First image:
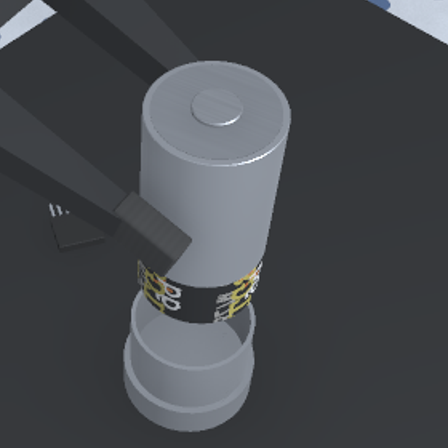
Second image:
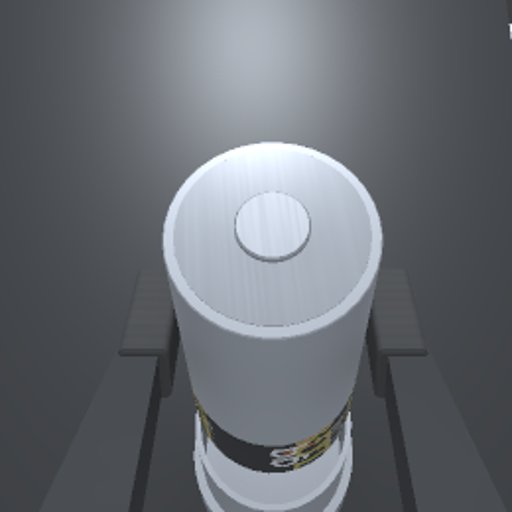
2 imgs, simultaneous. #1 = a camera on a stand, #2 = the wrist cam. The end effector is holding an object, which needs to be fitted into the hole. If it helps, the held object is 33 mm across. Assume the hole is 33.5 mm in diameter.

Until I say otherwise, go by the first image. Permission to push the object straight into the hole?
Yes. It's lined up and straight, so slide it straight in.
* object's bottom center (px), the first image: [198, 274]
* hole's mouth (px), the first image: [192, 317]
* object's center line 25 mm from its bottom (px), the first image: [204, 214]
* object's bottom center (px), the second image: [273, 384]
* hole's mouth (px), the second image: [273, 419]
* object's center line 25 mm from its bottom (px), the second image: [273, 332]
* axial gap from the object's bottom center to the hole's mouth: 20.9 mm
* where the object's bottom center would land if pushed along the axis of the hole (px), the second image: [273, 418]
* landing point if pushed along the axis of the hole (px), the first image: [193, 317]
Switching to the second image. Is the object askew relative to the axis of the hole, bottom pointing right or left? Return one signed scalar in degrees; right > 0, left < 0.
0
